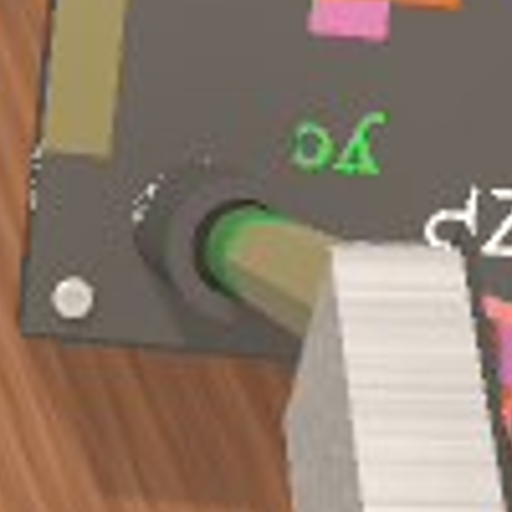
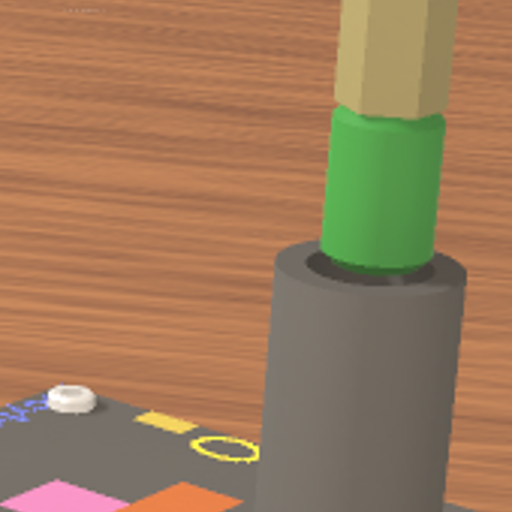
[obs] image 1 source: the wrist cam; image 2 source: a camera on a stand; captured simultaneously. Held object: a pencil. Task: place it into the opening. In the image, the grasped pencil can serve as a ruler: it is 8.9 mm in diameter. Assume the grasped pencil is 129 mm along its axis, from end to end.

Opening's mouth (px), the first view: (241, 249)
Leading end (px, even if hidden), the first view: (248, 249)
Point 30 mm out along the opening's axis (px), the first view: (291, 275)
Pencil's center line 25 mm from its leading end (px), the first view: (291, 271)
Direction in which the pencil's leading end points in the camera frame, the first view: [0.00, -0.08, 1.00]
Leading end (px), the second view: (375, 262)
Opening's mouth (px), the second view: (370, 266)
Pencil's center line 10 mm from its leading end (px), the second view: (387, 141)
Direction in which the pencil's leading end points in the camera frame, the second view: [-0.04, 0.93, 0.37]
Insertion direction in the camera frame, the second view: [-0.04, 0.93, 0.38]
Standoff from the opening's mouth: 0 mm
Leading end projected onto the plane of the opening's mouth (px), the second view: (375, 264)
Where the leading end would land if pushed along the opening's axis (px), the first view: (247, 249)
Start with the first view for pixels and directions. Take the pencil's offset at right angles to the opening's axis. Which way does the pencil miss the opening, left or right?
right
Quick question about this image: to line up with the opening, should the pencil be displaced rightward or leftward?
It should be displaced leftward.
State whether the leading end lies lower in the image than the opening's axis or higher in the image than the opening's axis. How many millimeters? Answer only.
0 mm
